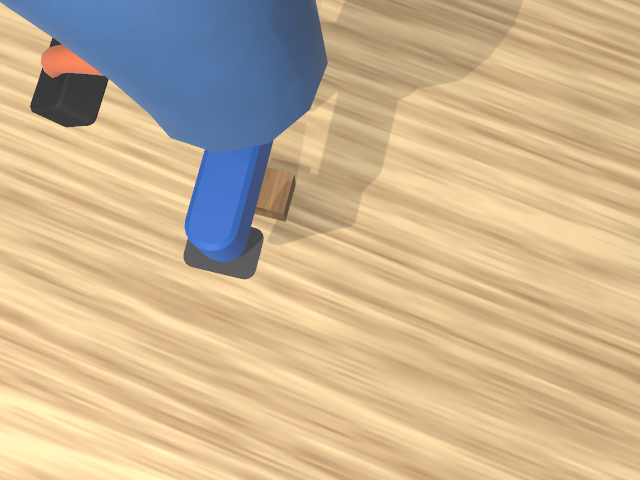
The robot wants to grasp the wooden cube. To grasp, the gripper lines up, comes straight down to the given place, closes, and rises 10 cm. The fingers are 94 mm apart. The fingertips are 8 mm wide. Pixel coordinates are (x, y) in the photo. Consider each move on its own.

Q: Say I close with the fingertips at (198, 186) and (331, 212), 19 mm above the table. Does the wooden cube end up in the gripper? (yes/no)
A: yes

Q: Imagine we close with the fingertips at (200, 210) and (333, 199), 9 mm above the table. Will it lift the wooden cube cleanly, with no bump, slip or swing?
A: Yes

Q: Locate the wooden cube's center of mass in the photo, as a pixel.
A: (270, 193)

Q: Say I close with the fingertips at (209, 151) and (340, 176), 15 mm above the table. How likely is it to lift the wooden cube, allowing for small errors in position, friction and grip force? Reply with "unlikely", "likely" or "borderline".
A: unlikely

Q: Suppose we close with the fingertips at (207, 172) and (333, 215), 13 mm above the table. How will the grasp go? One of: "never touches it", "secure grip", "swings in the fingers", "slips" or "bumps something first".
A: secure grip

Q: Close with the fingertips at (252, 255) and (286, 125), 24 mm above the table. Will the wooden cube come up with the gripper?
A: Yes.

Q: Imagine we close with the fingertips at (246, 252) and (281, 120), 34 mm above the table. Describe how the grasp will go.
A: The fingers miss it, and close on air.

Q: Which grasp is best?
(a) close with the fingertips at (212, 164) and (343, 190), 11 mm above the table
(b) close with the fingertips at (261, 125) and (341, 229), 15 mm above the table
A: (a)

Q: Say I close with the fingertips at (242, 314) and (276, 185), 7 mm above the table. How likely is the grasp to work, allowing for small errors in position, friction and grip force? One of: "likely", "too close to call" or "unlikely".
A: unlikely

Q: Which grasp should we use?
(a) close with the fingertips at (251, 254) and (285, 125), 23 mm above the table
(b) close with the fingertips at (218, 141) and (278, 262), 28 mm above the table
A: (a)
